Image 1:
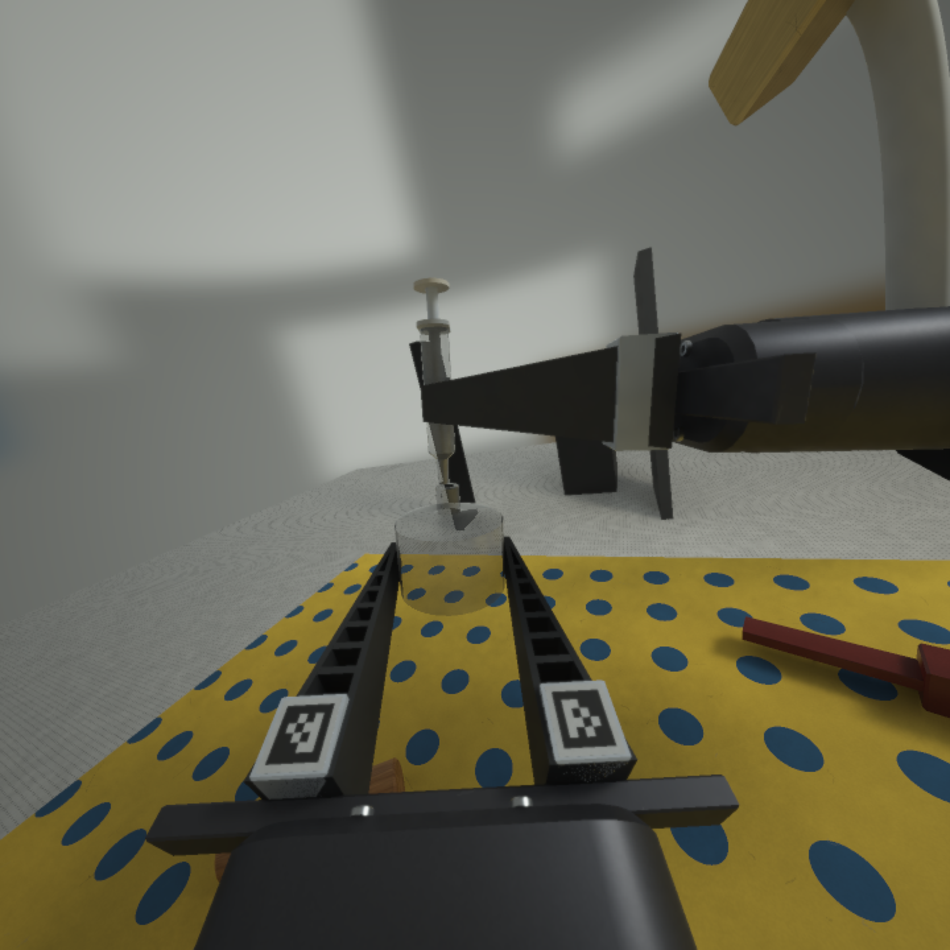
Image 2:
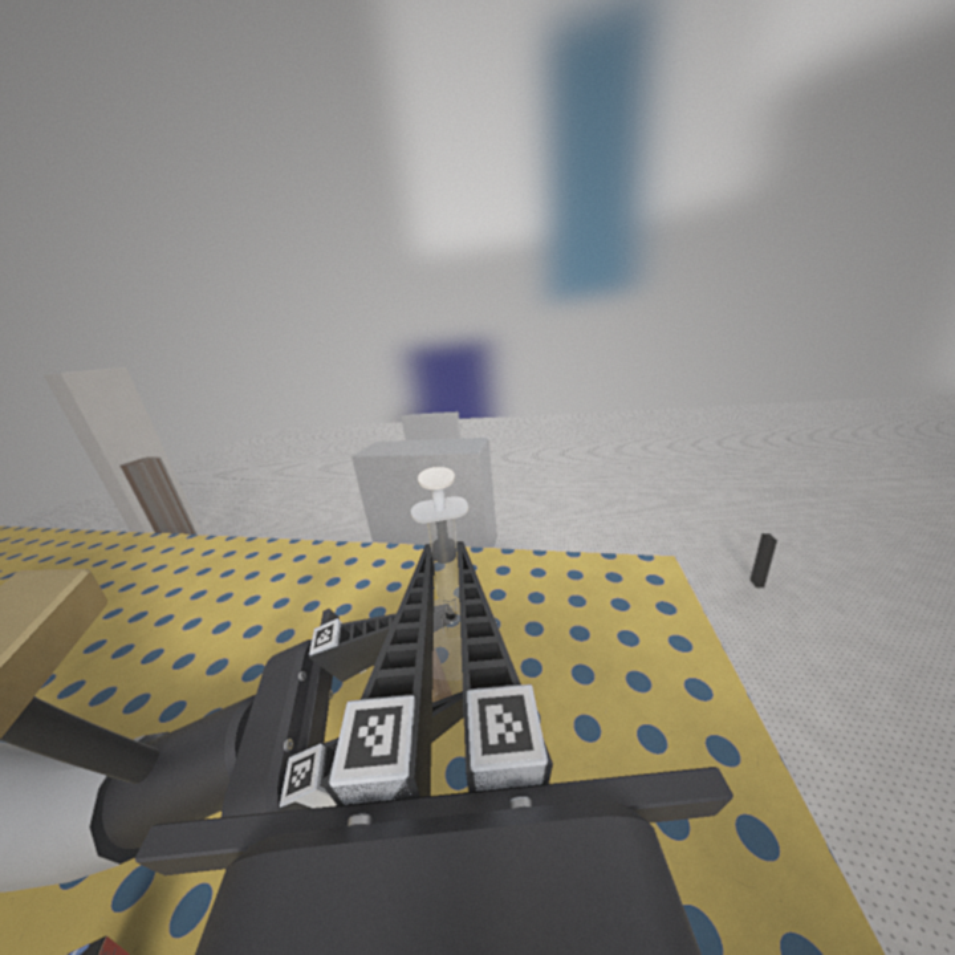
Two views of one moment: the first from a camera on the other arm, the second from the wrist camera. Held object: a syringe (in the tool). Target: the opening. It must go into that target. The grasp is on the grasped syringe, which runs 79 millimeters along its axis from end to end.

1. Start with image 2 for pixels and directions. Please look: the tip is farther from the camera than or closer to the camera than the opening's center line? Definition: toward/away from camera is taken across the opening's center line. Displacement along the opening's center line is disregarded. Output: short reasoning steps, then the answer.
Image 2: tip at (451, 610), opening at (451, 614)
Image 1: tip at (443, 483), opening at (447, 485)
Let g be the gap along the axis, d the offset away from image 2's camera, and s the offset to the right in image 2
s ≈ 0.1 mm
In image 2 it looks 1.9 mm out along the axis: 0.6 g + 0.8 d = 1.9
In image 1 it looks 1.3 mm out along the axis: 0.97 g + 0.03 d + 0.24 s = 1.3
Solving: g = 1.3 mm, d = 1.4 mm
So: Farther
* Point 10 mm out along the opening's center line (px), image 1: (445, 463)
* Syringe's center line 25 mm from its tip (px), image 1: (440, 425)
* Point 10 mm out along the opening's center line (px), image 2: (449, 601)
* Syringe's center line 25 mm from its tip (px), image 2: (447, 575)
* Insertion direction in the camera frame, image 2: [0.04, 0.85, 0.52]
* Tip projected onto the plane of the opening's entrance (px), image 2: (451, 612)
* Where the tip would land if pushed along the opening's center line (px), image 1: (444, 485)
